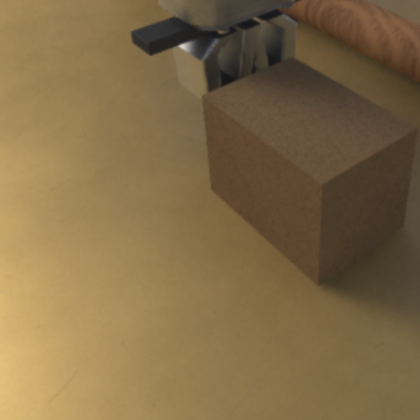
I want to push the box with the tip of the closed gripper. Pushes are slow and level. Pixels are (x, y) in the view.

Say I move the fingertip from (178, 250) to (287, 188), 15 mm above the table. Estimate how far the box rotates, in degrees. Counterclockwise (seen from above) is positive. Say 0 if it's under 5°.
0
